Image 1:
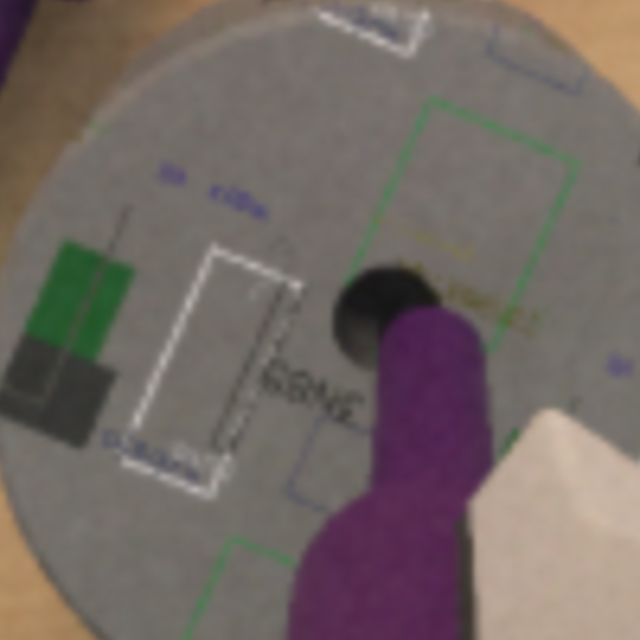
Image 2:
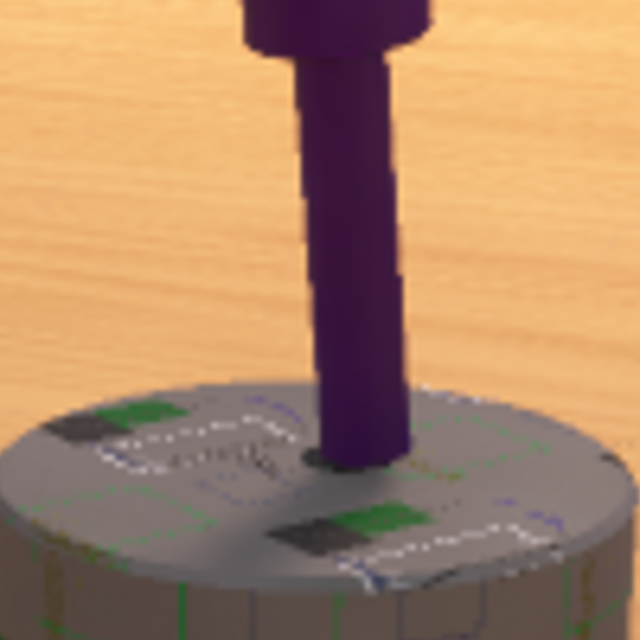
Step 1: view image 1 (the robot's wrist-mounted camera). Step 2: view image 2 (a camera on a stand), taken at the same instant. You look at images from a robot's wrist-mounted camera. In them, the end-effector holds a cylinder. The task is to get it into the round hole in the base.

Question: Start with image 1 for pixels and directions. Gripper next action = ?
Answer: Swing the cylinder's back end 4° right and 5° towards the camera, pivoting on its tip. Shift the cylinder 3.7 mm left and 3.9 mm towards the camera. Then slide it straight in.

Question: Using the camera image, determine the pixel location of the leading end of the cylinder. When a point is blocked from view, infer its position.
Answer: (431, 357)

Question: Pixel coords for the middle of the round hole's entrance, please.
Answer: (388, 320)

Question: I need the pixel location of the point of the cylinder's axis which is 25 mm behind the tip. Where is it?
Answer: (432, 461)

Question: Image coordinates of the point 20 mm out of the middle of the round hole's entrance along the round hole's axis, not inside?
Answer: (396, 377)

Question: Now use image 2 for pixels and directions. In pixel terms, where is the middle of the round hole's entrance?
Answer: (346, 458)

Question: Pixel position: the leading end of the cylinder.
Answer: (366, 449)

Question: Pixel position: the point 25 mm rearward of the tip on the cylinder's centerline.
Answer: (353, 253)

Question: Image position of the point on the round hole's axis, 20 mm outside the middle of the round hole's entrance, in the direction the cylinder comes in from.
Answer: (352, 301)

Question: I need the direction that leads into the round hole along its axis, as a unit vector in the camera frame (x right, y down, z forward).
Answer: [0.03, 0.92, 0.39]

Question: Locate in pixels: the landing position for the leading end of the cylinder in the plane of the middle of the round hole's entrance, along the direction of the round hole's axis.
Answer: (365, 470)

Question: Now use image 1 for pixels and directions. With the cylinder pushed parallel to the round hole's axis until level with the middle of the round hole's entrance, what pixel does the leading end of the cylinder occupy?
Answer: (430, 350)
